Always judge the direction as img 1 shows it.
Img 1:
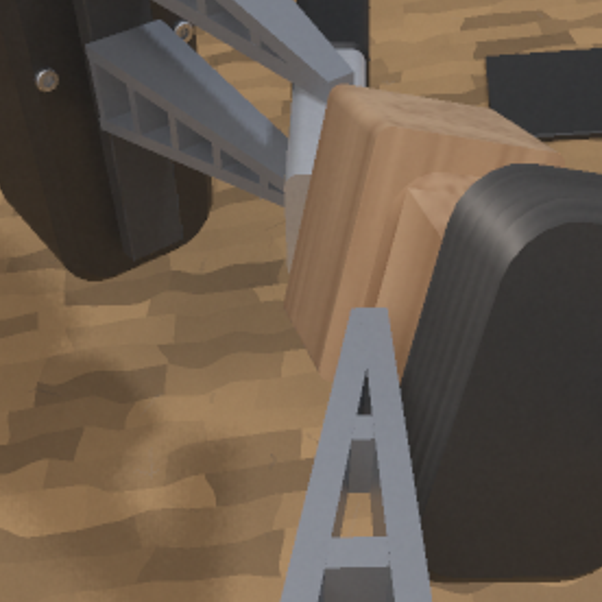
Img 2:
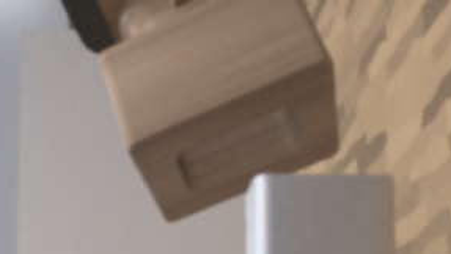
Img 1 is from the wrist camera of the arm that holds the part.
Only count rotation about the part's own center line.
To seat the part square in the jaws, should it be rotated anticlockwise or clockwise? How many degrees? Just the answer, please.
Anticlockwise, 12°
